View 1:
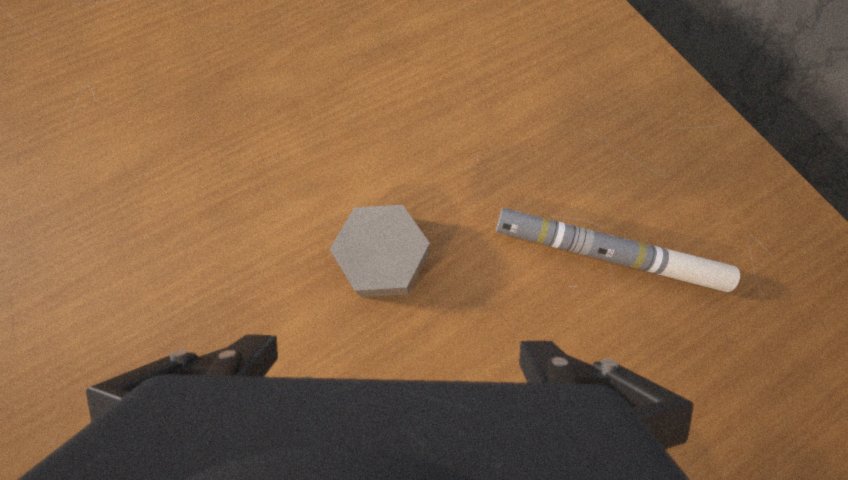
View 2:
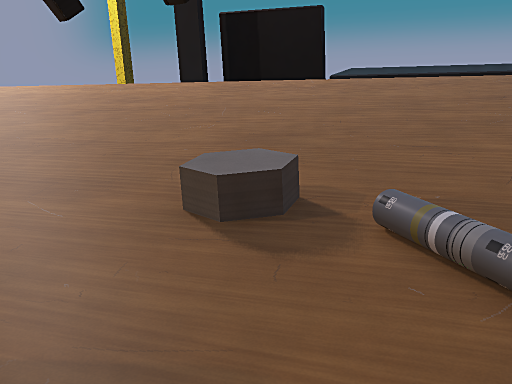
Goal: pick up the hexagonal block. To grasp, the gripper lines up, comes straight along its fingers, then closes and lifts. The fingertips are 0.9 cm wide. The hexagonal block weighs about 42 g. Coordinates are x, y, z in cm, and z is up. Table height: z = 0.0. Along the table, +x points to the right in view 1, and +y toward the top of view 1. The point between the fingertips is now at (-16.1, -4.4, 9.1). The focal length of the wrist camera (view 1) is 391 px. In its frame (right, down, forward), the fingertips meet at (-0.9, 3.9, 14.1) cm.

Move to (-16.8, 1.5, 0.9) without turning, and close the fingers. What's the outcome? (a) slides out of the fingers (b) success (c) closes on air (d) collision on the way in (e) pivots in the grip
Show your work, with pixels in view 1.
Open fingertips: (325, 254) and (468, 257)
Their height above the table: 0.9 cm
Way in: clear.
The fingers overlap it by 1.7 cm from their tips.
Width at the pads: 5.6 cm
Once gripped, the pads press on it about 10° from head-on.
Weight: about 42 g
Center of mass: (381, 251)
The pads can hold that.
Answer: b

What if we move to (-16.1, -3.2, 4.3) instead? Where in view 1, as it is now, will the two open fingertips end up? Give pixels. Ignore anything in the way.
(316, 325) and (494, 329)

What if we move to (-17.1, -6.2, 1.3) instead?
(306, 388) and (468, 391)

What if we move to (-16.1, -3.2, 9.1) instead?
(281, 313) and (516, 318)

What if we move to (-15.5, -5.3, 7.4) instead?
(306, 372) and (527, 377)
